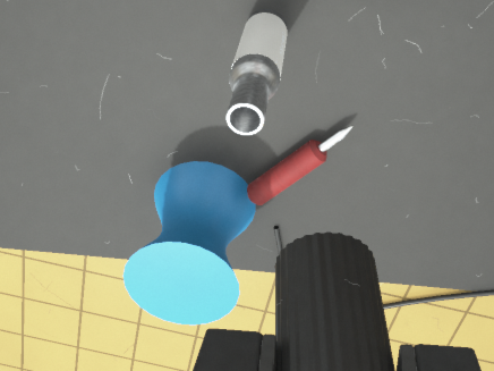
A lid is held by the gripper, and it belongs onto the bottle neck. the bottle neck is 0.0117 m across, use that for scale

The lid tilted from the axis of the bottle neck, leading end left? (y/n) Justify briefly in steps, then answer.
Leading end at x=324, y=265
10 mm back along its center line: x=329, y=319
If it were straight, that would be at x=324, y=315
The difference has a component of 6.0 px right
At about 6.13 px/mm, that's 6.0 / 6.13 = 1.0 mm
Its tail end leans asin(1.0 / 10) = 6° that way, so its leading end points left
Answer: Yes

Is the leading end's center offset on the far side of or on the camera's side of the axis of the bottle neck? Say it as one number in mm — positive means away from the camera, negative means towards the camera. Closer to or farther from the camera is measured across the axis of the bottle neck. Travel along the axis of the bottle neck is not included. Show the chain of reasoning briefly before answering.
Leading end at x=324, y=265, bottle neck at x=245, y=119
Gap along the axis ≈ 64.5 mm
Pushed straight on, it lands at x=325, y=81
Its miss has a component of 49.2 px towards the camera
Scale that way ≈ 2.87 px/mm
Offset = 49.2 / 2.87 = 17.1 mm
Answer: -17.1

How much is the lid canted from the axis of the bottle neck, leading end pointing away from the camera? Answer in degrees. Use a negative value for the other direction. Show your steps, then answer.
Leading end at x=324, y=265
10 mm back along its center line: x=329, y=319
If it were straight, that would be at x=324, y=315
The difference has a component of 3.4 px away from the camera
At about 4.14 px/mm, that's 3.4 / 4.14 = 0.8 mm
Its tail end leans asin(0.8 / 10) = 5° that way, so its leading end points towards the camera
Answer: -5
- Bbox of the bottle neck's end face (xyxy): [225, 103, 264, 135]
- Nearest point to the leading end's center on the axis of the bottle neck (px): x=199, y=311
